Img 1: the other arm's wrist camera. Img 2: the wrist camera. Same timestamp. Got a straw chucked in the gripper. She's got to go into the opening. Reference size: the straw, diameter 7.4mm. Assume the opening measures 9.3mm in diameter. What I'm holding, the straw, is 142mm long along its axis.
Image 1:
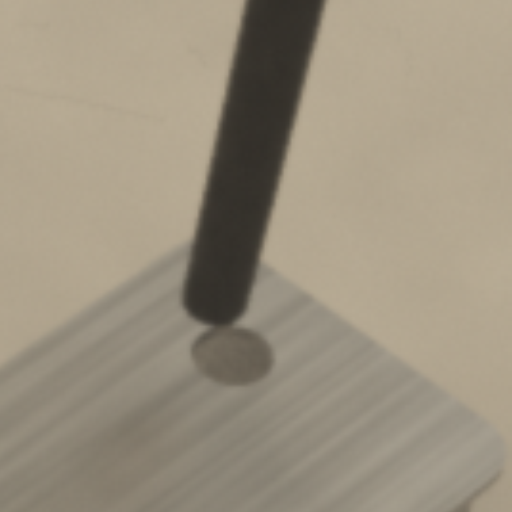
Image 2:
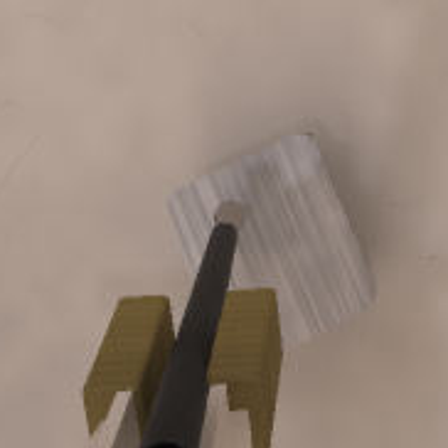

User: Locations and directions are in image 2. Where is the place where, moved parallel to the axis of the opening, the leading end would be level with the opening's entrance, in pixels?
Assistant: (231, 229)
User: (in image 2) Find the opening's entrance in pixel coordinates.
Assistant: (230, 216)
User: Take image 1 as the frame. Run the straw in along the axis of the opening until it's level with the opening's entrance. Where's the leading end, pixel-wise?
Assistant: (204, 365)
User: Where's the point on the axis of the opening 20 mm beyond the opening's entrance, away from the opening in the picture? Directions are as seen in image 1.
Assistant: (253, 229)
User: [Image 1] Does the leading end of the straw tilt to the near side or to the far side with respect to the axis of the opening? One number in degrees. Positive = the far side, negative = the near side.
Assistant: +8.1
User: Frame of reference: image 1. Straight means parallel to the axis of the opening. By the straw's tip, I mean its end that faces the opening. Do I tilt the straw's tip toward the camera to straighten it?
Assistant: Yes.
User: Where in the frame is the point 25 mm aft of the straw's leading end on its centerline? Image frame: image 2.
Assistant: (219, 255)
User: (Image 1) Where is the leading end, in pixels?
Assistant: (214, 299)
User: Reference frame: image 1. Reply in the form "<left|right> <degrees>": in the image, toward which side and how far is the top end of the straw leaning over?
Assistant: right 2.7
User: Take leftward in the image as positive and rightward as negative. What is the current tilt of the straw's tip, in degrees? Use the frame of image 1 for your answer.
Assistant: 2.7°
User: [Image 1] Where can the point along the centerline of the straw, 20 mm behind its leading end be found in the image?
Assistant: (241, 187)
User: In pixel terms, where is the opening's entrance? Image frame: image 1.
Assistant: (232, 355)
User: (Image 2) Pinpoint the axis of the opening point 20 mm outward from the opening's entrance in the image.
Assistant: (216, 228)
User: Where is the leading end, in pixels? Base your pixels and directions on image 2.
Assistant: (224, 236)
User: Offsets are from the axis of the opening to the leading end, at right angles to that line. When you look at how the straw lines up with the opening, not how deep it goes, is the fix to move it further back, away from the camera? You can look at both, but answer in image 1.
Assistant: Yes
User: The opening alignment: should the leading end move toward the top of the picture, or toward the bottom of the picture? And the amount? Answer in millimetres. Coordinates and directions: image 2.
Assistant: 3.6 mm up
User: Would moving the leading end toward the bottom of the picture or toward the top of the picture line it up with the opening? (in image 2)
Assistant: up
